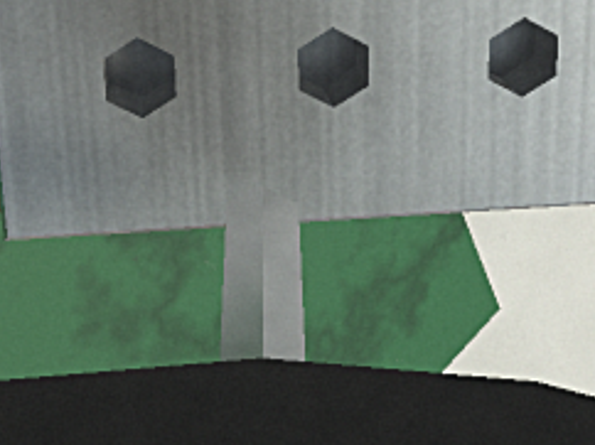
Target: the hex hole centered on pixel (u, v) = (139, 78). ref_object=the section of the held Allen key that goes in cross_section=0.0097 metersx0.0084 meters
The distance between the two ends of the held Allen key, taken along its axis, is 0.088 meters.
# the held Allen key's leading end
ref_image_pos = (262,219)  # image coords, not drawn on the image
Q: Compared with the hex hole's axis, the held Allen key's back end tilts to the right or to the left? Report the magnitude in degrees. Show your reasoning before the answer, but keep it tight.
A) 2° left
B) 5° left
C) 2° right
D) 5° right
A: Tip at (262,219)
20 mm back along its center line: (262,311)
If it were straight, that would be at (279,278)
The difference has a component of 16.5 px to the left
At about 9.43 px/mm, that's 16.5 / 9.43 = 1.7 mm
Its back end leans asin(1.7 / 20) = 5° that way, so its tip points to the right
Answer: B

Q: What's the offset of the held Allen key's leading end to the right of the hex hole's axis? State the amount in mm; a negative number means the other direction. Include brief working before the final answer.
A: Tip at (262,219), hex hole at (139,78)
Gap along the axis ≈ 16.1 mm
Pushed straight in, it lands at (251,180)
Its miss has a component of 109.9 px to the right
Scale that way ≈ 7.89 px/mm
Offset = 109.9 / 7.89 = 13.9 mm
Answer: +13.9

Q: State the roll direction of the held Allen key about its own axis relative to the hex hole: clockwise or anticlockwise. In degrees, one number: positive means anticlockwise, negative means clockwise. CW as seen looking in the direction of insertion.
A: -1

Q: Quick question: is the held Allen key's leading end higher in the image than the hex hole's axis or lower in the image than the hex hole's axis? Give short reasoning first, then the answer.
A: Tip at (262,219), hex hole at (139,78)
Gap along the axis ≈ 16.1 mm
Pushed straight in, it lands at (251,180)
Its miss has a component of 104.4 px toward the bottom of the picture
Scale that way ≈ 7.69 px/mm
Offset = 104.4 / 7.69 = 13.6 mm
Answer: Lower

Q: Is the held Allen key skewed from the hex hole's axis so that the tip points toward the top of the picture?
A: Yes

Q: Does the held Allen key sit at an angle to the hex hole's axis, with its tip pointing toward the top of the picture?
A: Yes
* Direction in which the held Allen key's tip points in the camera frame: [0.00, -0.53, 0.85]
